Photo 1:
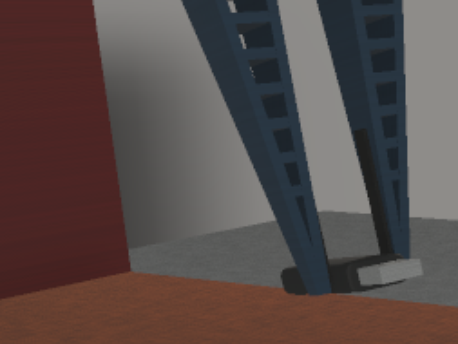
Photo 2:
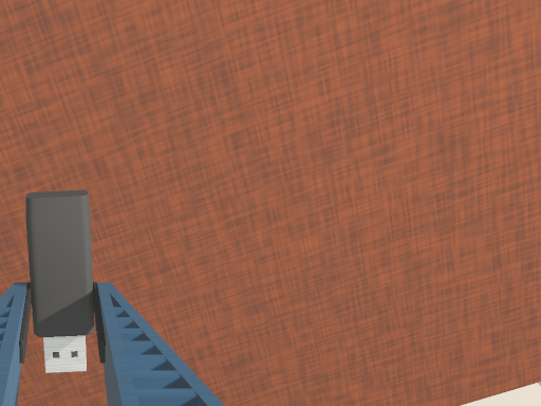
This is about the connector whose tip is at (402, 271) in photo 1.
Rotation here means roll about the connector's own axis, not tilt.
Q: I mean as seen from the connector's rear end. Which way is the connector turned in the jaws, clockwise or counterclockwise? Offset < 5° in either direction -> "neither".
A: neither
